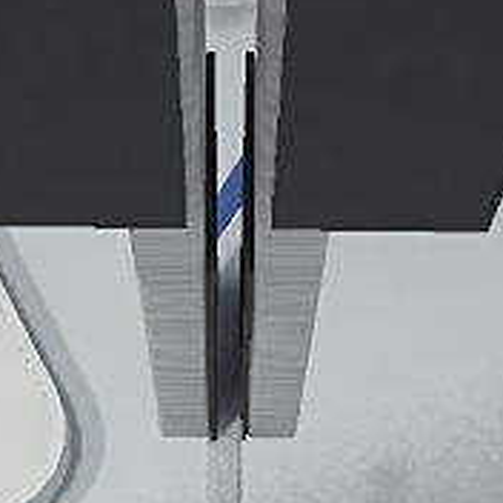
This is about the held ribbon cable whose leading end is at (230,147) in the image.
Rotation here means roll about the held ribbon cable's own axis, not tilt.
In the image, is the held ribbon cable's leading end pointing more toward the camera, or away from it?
Away
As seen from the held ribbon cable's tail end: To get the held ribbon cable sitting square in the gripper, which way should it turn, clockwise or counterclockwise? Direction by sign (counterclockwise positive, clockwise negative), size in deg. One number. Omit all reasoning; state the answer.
18.4
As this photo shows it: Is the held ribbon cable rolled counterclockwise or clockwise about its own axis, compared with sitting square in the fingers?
Clockwise
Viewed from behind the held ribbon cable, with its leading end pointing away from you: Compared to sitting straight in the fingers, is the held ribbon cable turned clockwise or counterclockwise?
Clockwise
